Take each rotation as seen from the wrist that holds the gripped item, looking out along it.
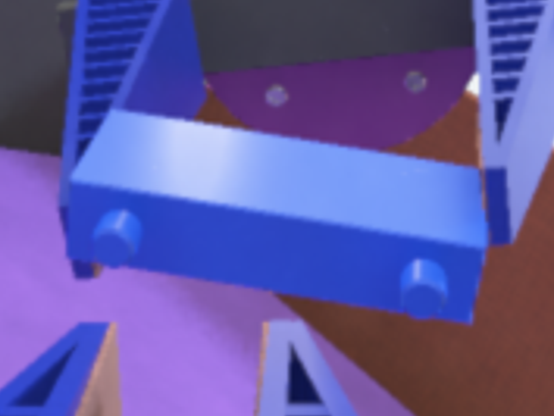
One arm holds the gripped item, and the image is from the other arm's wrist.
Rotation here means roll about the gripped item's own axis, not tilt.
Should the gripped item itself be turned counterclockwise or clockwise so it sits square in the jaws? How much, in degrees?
clockwise, 15.7°

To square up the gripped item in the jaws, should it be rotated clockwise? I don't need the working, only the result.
yes
